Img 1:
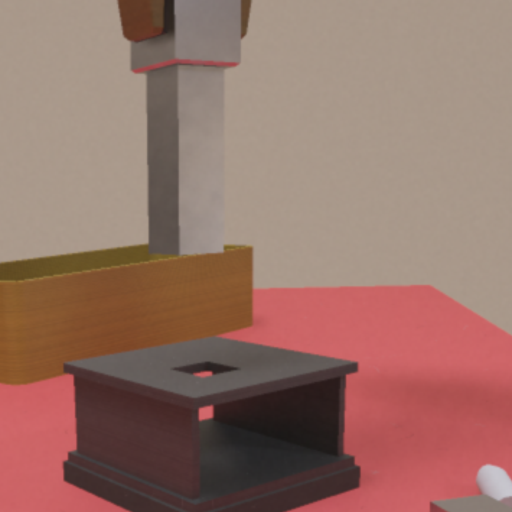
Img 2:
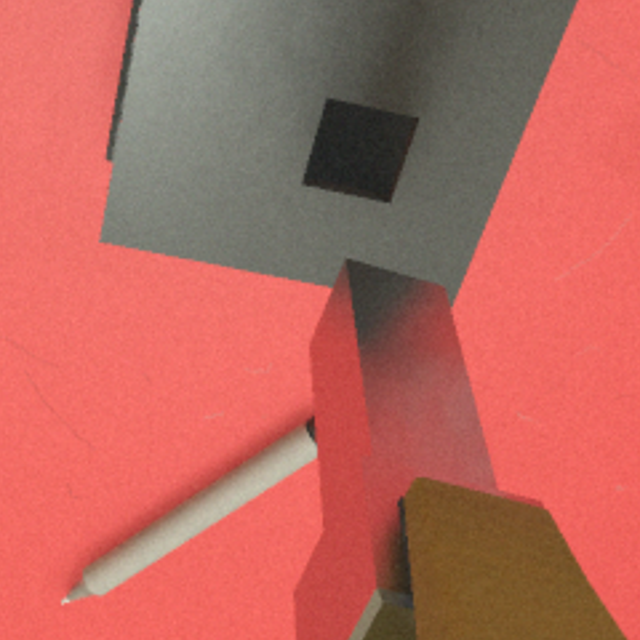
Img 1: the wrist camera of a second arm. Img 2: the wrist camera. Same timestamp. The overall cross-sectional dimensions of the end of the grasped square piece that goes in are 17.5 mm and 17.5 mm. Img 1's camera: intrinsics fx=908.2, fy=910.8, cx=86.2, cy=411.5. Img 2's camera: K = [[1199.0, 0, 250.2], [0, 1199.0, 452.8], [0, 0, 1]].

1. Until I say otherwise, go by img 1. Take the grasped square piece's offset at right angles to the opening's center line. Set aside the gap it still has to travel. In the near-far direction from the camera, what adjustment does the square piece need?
Move it farther from the camera.

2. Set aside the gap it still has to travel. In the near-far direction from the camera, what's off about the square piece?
It's too near the camera.

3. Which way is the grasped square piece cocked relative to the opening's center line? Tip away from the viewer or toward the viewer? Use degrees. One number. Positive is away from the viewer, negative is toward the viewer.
-2

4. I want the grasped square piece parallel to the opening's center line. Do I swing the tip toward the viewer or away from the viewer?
away

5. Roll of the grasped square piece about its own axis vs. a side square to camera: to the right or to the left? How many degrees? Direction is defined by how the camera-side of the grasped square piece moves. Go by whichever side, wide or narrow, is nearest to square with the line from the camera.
36 deg right

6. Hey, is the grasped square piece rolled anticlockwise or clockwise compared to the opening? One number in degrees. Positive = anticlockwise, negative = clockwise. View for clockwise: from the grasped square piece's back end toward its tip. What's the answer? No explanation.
-5

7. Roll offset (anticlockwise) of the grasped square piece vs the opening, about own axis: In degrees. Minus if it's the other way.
-5

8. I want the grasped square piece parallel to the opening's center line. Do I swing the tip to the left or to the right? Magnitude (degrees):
0 deg
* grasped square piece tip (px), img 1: (185,252)
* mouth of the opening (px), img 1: (205,368)
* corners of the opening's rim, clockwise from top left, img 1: (168,368), (207,361), (242,368), (202,376)
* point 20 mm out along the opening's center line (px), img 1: (204,311)
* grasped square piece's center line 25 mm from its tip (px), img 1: (185,173)
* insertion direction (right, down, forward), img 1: [0.04, 0.97, 0.25]
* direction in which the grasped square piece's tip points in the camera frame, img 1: [0.03, 0.98, 0.22]
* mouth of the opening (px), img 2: (359,152)
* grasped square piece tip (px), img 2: (375,316)
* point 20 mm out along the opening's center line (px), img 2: (369,203)
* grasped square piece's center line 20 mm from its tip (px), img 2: (387,384)
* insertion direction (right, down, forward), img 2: [-0.02, -0.64, 0.77]
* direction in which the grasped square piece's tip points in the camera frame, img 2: [0.00, -0.61, 0.79]
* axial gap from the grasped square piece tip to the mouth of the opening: 40.4 mm
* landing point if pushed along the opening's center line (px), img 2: (354,200)
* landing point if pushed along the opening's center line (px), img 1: (187,374)
